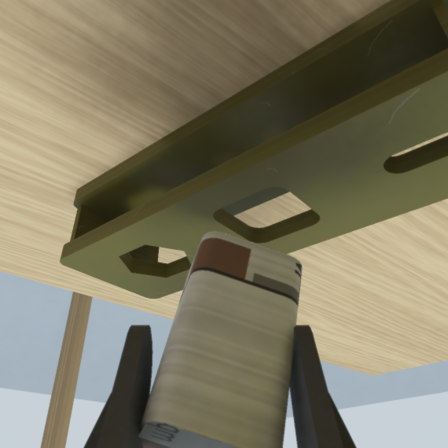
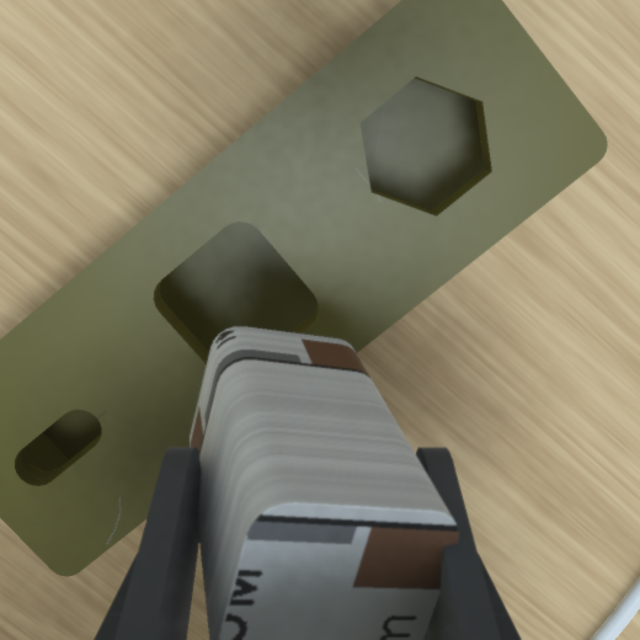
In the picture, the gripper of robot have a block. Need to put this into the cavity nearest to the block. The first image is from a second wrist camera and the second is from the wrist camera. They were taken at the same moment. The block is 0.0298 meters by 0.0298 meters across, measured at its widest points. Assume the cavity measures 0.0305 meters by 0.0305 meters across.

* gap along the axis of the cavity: 26 mm
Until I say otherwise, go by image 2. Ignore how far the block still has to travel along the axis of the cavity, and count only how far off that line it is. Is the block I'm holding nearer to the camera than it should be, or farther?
It's farther than it should be.
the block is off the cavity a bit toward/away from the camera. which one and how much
away, 10 mm
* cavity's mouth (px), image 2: (236, 302)
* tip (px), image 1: (242, 270)
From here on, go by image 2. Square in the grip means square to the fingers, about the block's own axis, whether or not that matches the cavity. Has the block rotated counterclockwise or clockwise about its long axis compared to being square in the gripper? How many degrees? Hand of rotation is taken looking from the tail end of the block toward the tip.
14.5 deg clockwise
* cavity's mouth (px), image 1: (266, 217)
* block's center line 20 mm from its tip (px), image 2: (294, 463)
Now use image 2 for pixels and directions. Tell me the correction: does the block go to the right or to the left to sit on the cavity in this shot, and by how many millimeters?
To the left, 12 millimeters
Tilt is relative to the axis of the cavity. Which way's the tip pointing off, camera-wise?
Toward the camera.
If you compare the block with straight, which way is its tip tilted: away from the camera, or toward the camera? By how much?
Toward the camera, 5.1 degrees
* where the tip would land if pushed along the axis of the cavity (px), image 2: (278, 352)
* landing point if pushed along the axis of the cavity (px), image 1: (240, 199)
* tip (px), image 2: (273, 399)
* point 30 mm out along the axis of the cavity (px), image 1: (272, 299)
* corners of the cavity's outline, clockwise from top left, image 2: (143, 294), (243, 211), (328, 310), (229, 390)
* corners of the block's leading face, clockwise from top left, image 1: (206, 226), (308, 261), (272, 307), (186, 277)
